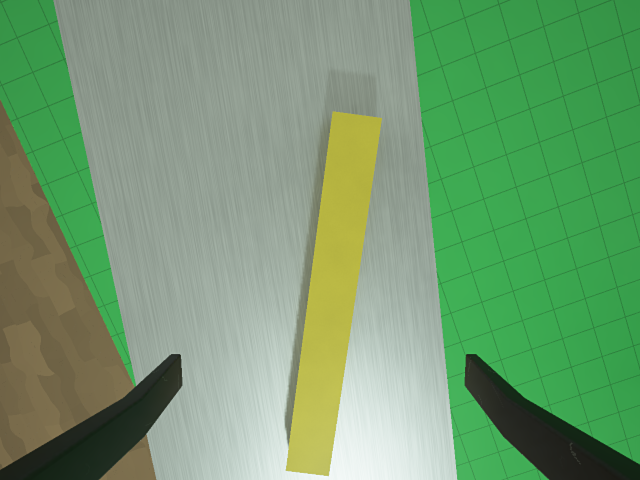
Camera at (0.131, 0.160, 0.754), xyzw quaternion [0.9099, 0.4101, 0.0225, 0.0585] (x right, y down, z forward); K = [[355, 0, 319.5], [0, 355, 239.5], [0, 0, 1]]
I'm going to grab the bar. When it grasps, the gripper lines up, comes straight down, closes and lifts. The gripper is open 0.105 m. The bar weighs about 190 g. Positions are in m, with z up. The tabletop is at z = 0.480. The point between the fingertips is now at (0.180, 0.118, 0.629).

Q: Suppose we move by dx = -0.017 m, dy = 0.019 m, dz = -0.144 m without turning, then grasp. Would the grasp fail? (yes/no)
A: no

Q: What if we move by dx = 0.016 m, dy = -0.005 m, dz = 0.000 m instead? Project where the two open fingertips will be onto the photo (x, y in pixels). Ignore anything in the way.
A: (202, 409) and (481, 409)

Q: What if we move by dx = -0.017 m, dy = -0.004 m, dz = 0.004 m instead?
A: (137, 348) and (431, 347)

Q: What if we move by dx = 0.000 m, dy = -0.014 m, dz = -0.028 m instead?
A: (184, 359) and (415, 359)

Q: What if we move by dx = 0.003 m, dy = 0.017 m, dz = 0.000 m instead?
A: (219, 348) and (505, 347)

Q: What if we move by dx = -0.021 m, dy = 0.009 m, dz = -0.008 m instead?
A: (167, 306) and (439, 305)

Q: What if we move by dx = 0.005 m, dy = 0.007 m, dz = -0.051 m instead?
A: (238, 319) and (442, 319)

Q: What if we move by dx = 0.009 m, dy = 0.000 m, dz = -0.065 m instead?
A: (239, 325) and (428, 324)
